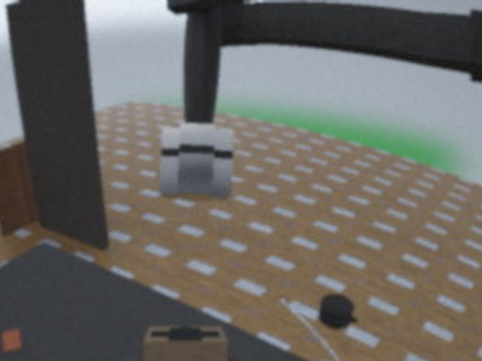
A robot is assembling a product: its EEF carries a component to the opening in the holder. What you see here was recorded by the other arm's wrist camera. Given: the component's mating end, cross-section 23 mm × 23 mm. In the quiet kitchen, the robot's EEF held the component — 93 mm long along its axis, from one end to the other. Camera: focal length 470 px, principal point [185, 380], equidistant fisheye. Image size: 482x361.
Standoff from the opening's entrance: 46.0 mm

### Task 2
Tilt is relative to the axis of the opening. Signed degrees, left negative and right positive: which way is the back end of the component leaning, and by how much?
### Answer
+3°
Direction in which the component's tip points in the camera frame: [-0.05, 0.96, 0.27]
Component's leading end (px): [195, 197]

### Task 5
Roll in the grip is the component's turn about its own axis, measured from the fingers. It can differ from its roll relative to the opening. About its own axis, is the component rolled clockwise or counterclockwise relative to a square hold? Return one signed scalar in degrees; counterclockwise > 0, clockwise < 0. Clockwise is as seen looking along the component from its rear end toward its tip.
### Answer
23

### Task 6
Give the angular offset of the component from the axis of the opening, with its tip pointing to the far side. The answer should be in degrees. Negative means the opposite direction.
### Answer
-1
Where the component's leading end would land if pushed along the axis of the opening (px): [194, 332]

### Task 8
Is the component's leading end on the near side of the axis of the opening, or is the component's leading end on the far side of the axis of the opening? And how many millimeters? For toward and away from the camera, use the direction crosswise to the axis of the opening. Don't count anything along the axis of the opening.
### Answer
Can't tell exactly from this view: probably between 3.0 mm to the near side and 9.0 mm to the far side. I'd look again from closer, or from another side.
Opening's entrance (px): [185, 333]
